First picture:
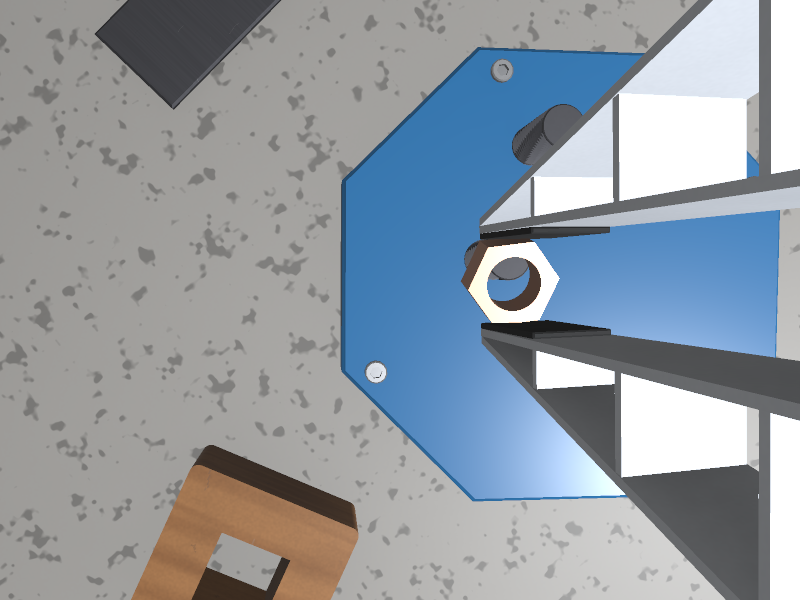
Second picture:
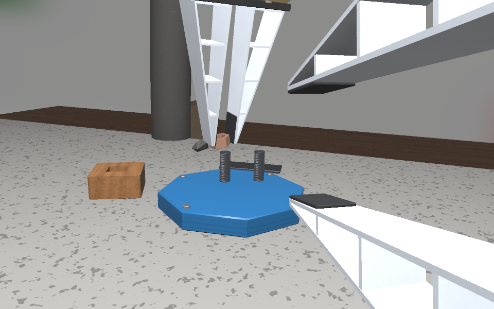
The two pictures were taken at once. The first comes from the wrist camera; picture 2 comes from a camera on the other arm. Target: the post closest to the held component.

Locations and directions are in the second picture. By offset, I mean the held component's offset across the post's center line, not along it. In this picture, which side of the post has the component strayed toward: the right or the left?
It has strayed toward the left.
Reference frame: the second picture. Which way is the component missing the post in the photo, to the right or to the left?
It's missing it to the left.
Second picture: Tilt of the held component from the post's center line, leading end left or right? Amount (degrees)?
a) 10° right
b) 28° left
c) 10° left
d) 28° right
a
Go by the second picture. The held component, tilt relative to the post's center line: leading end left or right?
Right
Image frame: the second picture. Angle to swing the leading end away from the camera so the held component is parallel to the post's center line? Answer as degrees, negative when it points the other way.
-6
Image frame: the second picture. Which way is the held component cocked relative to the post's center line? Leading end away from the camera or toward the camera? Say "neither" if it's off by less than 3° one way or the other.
Away
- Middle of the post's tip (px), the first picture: (509, 257)
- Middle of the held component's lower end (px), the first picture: (503, 275)
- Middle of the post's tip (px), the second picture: (225, 151)
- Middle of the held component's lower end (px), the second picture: (220, 145)
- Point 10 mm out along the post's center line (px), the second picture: (225, 140)
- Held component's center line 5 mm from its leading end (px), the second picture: (219, 140)
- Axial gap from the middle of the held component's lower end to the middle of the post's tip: 5.3 mm
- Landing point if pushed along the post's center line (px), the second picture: (220, 151)
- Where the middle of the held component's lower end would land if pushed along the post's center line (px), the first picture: (498, 275)
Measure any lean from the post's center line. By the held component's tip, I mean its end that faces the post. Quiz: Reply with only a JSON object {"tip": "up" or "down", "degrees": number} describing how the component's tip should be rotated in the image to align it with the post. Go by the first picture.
{"tip": "down", "degrees": 11}
